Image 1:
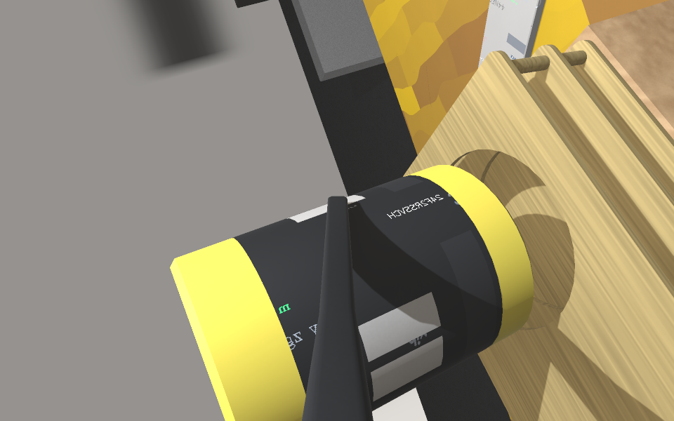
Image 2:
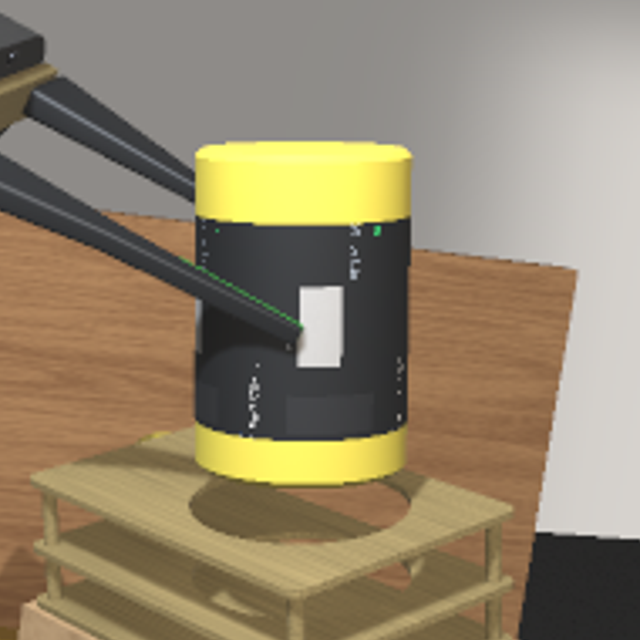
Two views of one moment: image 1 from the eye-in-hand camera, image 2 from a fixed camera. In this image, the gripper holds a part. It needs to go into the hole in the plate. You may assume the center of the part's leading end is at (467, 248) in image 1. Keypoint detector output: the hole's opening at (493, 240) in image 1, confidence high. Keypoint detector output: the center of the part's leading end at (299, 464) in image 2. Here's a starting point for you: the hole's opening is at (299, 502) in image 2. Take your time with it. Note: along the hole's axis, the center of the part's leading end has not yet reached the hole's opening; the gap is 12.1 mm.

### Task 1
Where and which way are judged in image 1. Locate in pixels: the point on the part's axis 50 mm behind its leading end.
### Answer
(344, 303)
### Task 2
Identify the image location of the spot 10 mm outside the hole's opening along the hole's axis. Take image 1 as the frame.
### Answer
(472, 247)
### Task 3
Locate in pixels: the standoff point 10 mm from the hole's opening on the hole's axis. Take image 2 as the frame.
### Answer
(298, 471)
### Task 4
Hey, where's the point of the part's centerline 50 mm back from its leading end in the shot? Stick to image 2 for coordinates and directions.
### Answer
(301, 300)
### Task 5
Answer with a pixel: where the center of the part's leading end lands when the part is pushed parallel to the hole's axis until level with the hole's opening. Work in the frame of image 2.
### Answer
(300, 502)
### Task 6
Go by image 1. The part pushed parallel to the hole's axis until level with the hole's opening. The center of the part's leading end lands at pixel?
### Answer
(492, 240)
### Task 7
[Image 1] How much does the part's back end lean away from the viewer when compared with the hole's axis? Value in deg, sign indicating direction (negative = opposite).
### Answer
4.4
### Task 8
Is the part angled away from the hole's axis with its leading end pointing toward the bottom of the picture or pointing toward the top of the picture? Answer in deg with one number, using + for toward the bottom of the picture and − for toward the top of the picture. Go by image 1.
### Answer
-4.5
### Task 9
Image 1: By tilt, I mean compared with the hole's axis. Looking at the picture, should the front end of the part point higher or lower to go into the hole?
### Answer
lower
